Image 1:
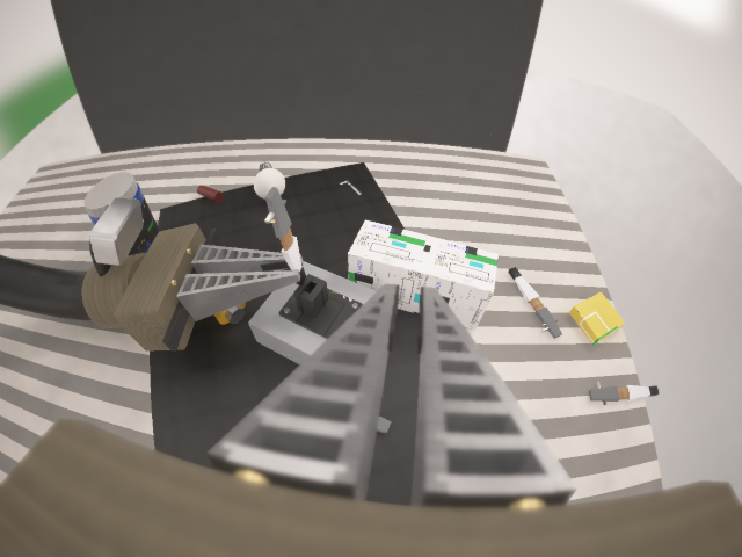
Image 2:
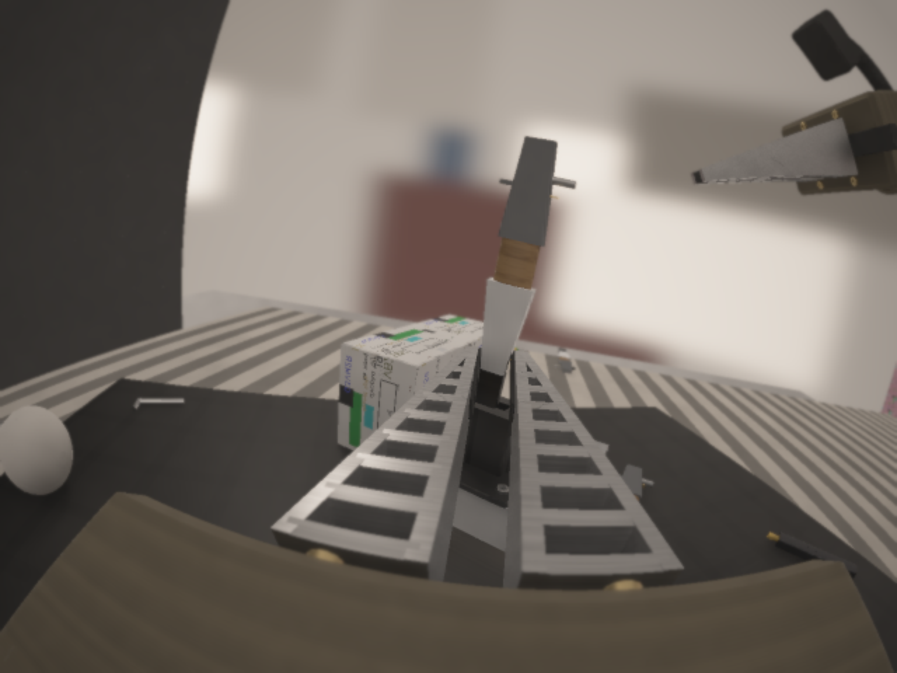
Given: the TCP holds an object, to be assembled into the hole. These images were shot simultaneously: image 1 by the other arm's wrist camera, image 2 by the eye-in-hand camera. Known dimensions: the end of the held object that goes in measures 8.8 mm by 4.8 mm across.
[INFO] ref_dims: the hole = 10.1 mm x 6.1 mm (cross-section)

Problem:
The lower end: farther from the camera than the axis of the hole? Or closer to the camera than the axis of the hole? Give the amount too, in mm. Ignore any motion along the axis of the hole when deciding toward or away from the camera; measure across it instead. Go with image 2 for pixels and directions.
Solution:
Closer, 6.8 mm
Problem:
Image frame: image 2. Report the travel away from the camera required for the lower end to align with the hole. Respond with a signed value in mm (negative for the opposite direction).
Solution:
6.8
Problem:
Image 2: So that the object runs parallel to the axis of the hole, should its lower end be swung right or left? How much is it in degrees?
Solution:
Right, 3°
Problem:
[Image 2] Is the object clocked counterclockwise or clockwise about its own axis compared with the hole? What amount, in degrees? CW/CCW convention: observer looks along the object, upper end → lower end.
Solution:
Counterclockwise, 11°
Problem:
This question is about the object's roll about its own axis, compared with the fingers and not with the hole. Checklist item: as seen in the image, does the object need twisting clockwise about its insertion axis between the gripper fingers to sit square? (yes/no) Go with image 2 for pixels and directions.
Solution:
No
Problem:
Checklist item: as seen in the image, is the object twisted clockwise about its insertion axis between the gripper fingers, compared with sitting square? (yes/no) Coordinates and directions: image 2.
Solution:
Yes
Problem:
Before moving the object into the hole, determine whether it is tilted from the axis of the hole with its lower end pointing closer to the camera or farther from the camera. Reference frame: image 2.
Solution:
Farther
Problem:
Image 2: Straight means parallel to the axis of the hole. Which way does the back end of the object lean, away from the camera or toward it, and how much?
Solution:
Toward the camera, 5 degrees.
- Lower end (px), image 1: (301, 280)
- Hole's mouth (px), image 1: (310, 287)
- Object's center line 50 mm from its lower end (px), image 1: (285, 234)
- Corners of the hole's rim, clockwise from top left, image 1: (310, 281), (317, 284), (310, 293), (303, 290)
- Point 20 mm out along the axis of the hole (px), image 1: (307, 269)
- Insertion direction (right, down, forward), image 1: [-0.03, 0.63, 0.78]
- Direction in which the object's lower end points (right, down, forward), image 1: [0.06, 0.59, 0.81]
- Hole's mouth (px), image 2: (495, 404)
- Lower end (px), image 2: (484, 402)
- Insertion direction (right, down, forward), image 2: [-0.13, 0.96, 0.25]
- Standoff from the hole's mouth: 2.7 mm
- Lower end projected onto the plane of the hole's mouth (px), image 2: (483, 409)
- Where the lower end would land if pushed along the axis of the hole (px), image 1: (302, 282)
